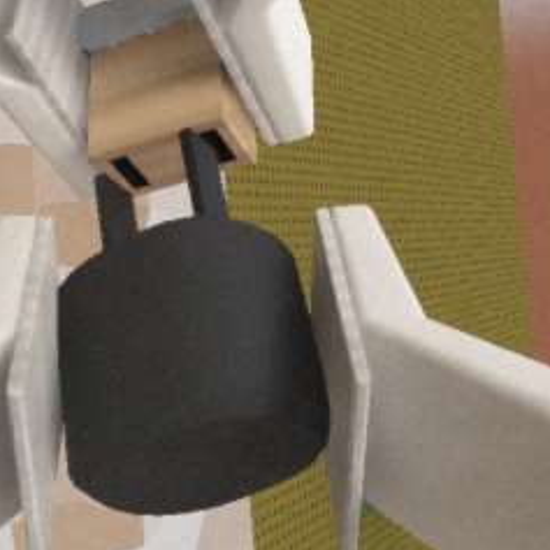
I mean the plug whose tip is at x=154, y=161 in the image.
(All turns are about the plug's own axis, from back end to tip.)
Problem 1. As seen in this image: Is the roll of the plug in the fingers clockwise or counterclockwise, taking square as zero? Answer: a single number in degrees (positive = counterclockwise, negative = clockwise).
32
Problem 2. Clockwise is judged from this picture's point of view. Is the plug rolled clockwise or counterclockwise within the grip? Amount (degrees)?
32° counterclockwise
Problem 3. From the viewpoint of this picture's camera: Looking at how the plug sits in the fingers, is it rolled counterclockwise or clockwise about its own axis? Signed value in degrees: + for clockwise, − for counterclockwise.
-32
